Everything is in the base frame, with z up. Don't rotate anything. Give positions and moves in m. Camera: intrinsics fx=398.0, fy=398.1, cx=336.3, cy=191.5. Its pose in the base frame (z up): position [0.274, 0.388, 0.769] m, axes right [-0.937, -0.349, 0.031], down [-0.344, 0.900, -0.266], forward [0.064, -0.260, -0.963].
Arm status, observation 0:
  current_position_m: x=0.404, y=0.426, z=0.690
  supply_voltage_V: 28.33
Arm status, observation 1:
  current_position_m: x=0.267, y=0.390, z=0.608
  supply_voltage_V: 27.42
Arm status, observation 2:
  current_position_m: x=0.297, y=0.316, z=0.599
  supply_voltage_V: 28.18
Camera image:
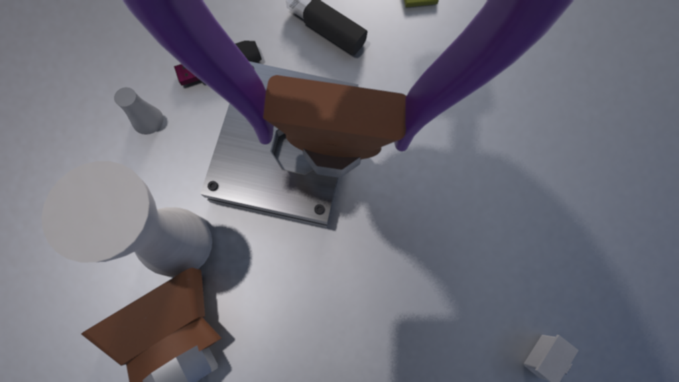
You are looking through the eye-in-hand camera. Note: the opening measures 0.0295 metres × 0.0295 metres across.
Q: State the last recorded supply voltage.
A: 28.18 V

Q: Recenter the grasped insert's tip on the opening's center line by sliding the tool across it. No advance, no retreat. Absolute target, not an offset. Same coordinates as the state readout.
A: x=0.316, y=0.316, z=0.599

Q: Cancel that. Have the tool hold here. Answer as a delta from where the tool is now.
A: x=0.000, y=0.000, z=0.000
